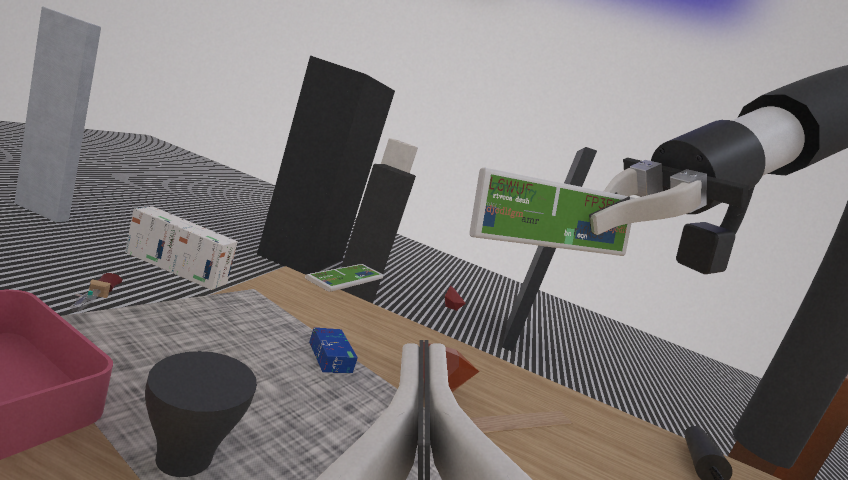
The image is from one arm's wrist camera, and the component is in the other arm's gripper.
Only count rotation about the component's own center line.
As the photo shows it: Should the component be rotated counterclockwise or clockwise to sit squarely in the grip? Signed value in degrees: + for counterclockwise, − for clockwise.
-12
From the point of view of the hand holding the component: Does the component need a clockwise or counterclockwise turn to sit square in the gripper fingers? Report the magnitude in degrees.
Counterclockwise, 12°
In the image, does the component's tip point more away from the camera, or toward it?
Toward
